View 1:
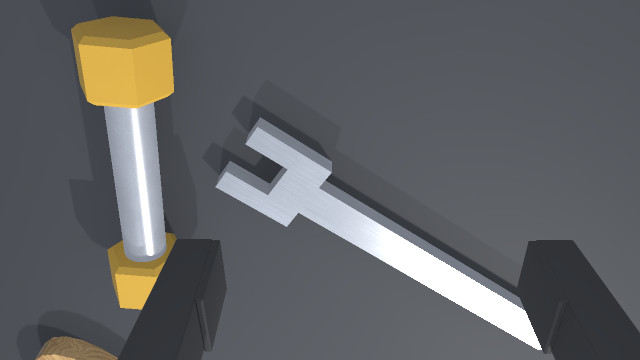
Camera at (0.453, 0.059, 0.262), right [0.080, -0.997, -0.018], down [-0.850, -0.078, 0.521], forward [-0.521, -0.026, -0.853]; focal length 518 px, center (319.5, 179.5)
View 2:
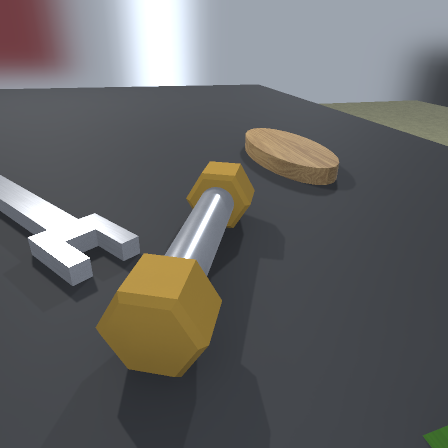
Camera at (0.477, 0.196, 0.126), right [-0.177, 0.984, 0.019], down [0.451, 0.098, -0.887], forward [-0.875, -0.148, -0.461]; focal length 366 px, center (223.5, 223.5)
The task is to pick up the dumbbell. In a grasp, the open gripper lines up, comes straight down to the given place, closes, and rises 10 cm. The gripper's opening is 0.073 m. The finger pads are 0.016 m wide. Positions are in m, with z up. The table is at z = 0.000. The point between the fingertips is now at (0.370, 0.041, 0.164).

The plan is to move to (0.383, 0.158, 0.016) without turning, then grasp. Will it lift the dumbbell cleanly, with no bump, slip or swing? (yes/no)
no

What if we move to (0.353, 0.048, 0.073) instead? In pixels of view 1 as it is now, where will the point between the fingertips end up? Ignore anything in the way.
(336, 148)

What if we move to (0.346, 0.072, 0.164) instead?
(247, 323)
